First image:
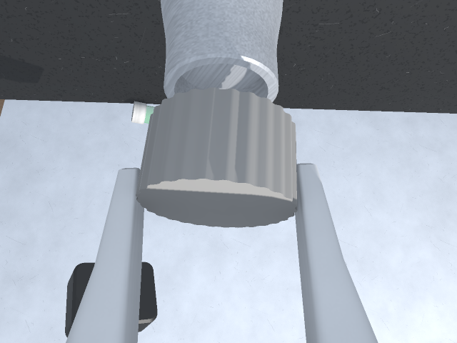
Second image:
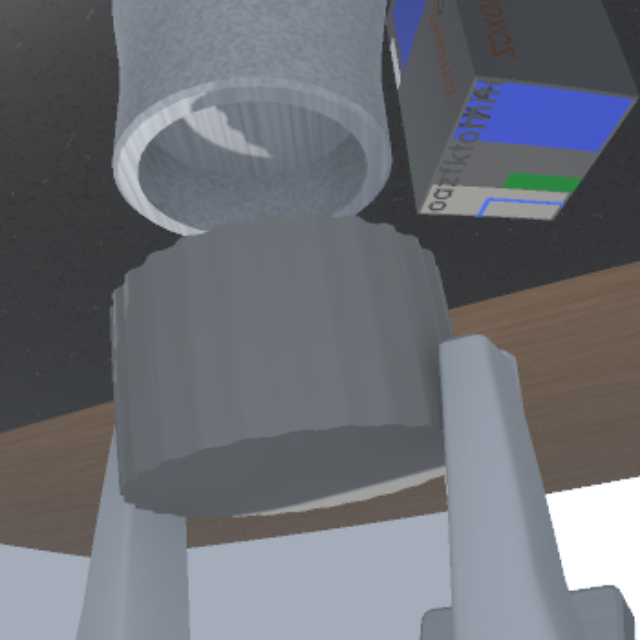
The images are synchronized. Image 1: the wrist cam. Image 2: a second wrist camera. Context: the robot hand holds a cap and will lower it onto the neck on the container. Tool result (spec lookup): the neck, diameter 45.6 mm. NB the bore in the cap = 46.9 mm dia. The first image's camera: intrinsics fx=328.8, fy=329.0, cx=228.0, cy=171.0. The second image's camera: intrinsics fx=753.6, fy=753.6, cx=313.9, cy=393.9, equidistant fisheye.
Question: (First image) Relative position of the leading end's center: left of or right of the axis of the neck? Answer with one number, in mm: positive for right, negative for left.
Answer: 0.6
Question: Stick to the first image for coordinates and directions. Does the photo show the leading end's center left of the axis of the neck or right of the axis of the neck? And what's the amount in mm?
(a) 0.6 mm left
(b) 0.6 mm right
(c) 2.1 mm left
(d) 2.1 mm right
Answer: b
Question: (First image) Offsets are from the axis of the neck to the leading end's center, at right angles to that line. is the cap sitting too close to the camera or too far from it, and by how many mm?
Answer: too close to the camera, 6.5 mm
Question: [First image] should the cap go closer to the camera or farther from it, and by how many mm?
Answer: farther from the camera, 6.5 mm
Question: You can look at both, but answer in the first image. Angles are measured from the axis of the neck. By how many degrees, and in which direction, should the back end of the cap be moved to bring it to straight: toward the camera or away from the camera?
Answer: 3°, away from the camera
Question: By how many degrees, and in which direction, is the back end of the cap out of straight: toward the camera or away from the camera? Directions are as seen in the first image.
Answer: 3°, toward the camera
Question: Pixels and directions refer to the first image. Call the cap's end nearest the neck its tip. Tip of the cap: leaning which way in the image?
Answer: Right
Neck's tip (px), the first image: [221, 94]
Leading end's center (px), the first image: [222, 132]
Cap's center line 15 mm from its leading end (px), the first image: [219, 170]
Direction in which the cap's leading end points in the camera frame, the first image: [0.06, -0.92, 0.39]
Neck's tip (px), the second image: [252, 176]
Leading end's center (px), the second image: [276, 303]
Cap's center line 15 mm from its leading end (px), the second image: [288, 393]
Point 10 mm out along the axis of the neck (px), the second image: [254, 228]
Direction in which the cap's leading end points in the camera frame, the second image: [-0.14, -0.94, 0.32]
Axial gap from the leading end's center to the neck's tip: 20.6 mm
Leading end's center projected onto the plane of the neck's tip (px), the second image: [271, 195]
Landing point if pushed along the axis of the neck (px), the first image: [223, 84]
